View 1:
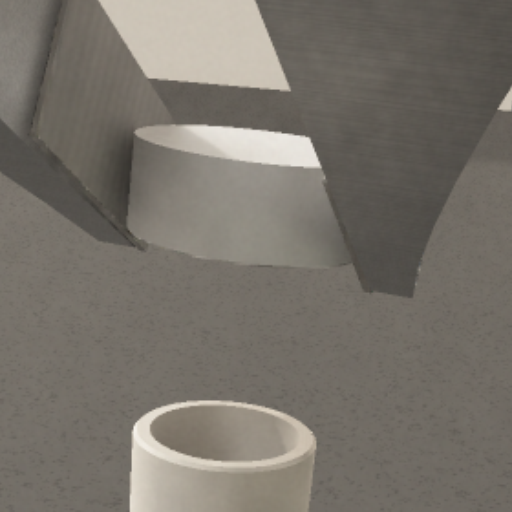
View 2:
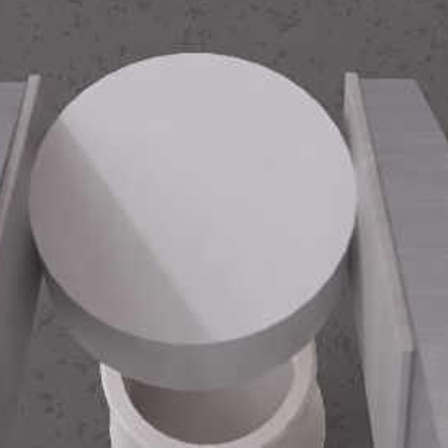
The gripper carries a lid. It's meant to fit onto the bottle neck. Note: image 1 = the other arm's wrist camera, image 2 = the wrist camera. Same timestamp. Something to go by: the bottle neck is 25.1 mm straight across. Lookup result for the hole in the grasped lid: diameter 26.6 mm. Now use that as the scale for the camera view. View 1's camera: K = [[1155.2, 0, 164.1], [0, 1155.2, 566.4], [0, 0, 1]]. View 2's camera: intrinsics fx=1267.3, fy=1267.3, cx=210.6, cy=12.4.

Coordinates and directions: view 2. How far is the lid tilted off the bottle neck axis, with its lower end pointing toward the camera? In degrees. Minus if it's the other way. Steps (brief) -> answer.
If it were straight, the lid would be seen about 25° from end-on
It's seen about 26° from end-on
Its top leans 26 - 25 = 1° away from the camera, so its lower end points toward the camera
=> 1

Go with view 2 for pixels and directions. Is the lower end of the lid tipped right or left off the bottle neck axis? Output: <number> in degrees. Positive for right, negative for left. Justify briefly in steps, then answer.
Lower end at [195, 243]
10 mm back along its center line: [192, 194]
If it were straight, that would be at [188, 197]
The difference has a component of 4.6 px right
At about 10.69 px/mm, that's 4.6 / 10.69 = 0.4 mm
Its top leans asin(0.4 / 10) = 2° that way, so its lower end points left
=> -2

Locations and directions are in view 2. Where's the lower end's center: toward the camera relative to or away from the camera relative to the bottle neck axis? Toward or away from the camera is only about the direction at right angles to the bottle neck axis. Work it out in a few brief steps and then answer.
View 2: lower end at [195, 243], bottle neck at [207, 355]
View 1: lower end at [245, 238], bottle neck at [224, 431]
Let g be the gap along the axis, d the offset away from view 2's camera, and s the offset to the right in view 2
s ≈ 0.3 mm
In view 2 it looks 10.9 mm out along the axis: 0.34 g + 0.94 d = 10.9
In view 1 it looks 24.5 mm out along the axis: 0.93 g + 0.36 d - 0.05 s = 24.5
Solving: g = 25.4 mm, d = 2.4 mm
=> Away
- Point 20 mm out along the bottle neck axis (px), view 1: [236, 285]
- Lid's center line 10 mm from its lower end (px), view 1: [255, 156]
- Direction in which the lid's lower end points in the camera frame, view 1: [-0.10, 0.88, 0.46]
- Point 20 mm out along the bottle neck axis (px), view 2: [198, 286]
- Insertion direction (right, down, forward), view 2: [0.05, 0.57, 0.82]
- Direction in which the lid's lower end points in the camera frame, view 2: [0.01, 0.60, 0.80]
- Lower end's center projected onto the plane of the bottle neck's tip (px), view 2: [207, 335]
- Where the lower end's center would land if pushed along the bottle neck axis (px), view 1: [229, 426]

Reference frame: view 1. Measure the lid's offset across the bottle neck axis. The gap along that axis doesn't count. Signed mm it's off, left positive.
-0.6 mm

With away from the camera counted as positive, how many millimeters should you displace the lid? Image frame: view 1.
-2.2 mm
